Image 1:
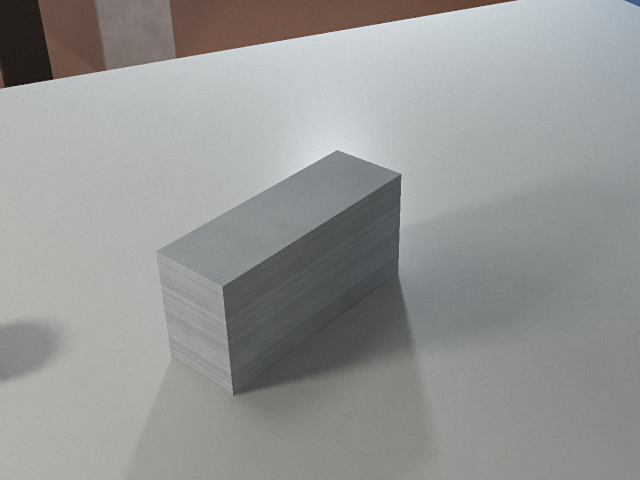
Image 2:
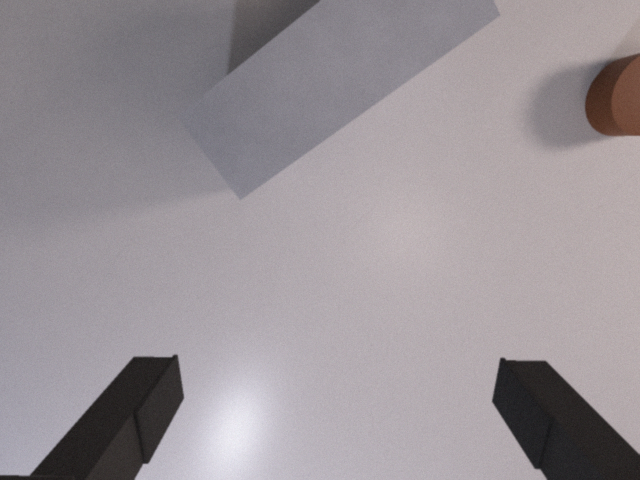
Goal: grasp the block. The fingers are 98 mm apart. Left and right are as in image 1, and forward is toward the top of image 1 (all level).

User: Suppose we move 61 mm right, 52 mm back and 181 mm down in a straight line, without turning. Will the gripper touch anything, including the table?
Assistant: Yes
